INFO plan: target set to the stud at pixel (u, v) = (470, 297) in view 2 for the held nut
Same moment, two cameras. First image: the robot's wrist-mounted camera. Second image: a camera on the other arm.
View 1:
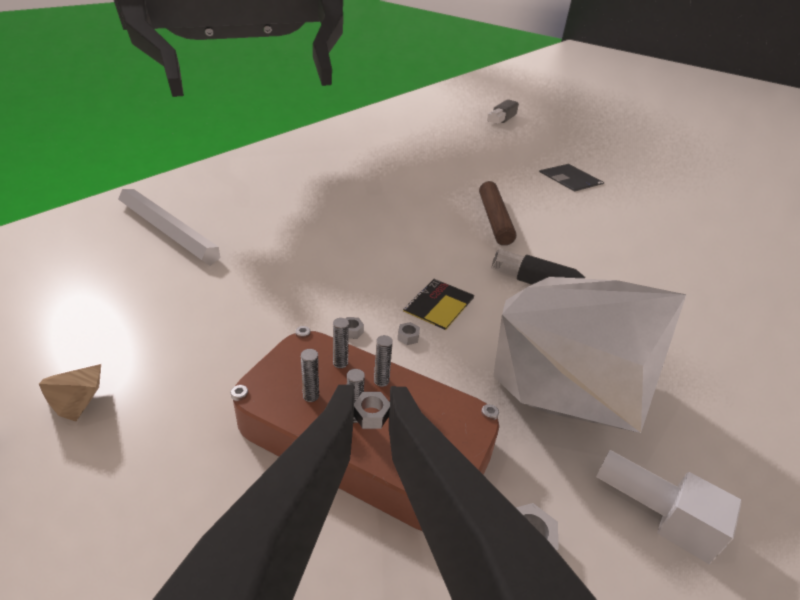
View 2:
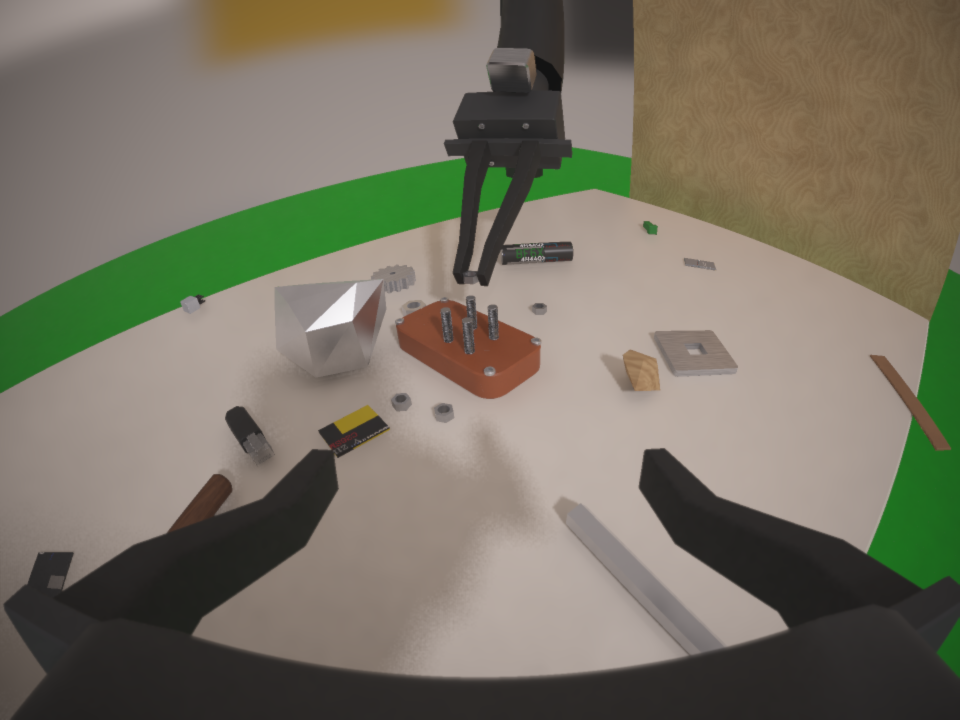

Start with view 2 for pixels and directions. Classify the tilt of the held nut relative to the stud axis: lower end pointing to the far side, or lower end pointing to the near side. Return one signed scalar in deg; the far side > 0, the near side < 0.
0
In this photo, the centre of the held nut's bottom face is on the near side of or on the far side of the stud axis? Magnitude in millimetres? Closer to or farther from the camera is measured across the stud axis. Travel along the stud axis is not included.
Far side, 19 mm
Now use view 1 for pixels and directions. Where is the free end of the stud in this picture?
[355, 374]
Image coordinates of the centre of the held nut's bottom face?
[371, 415]
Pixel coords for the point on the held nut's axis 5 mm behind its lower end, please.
[372, 404]
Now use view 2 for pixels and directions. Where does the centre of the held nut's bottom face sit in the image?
[471, 281]
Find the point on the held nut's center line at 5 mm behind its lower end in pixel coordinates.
[470, 273]
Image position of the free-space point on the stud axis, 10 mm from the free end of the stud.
[469, 282]
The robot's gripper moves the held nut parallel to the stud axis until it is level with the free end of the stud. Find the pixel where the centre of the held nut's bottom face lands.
[471, 283]
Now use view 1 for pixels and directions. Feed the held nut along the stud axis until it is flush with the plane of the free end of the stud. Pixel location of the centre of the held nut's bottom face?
[371, 420]
